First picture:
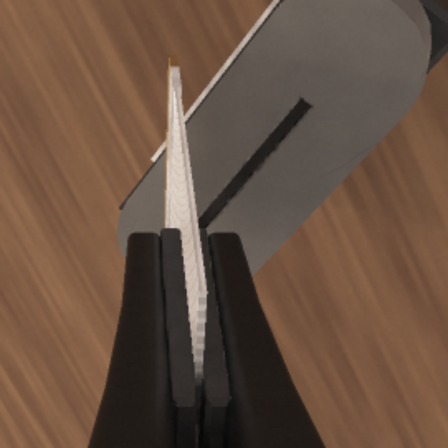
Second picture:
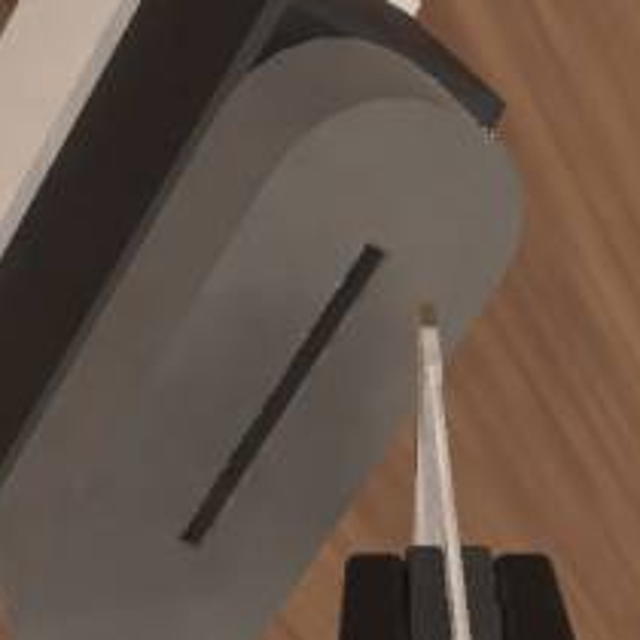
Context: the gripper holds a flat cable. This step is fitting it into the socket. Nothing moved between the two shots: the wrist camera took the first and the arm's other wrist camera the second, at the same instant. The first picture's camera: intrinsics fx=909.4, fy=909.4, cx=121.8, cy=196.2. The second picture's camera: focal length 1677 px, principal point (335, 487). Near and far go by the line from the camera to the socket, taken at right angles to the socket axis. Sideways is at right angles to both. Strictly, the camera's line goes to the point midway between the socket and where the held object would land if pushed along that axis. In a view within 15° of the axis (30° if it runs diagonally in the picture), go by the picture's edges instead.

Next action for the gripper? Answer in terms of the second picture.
Swing the flat cable's rear end 15° to the right and 14° away from the viewer, pivoting on its tip. Roll it 33° clockwise, as seen from its rear end. Move the flat cable 6 mm to the left and 8 mm toward the viewer. Then push it straight in.
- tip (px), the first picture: (170, 147)
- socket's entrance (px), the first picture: (244, 174)
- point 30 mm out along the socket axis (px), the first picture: (182, 281)
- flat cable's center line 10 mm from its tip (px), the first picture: (173, 185)
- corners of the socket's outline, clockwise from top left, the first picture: (301, 98), (311, 107), (194, 242), (184, 235)
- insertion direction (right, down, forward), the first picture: [0.34, -0.40, 0.85]
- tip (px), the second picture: (421, 465)
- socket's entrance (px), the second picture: (280, 402)
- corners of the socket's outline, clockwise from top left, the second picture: (368, 245), (387, 254), (199, 547), (180, 541)
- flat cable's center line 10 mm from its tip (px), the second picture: (427, 538)
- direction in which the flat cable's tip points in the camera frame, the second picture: [0.00, -0.51, 0.86]
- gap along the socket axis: 5 mm
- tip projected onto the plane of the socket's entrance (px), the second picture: (397, 430)
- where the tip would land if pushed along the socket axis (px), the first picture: (180, 134)

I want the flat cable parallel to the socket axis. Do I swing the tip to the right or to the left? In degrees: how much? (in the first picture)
right, 20°

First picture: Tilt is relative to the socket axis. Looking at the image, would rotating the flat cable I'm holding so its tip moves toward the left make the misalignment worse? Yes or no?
Yes
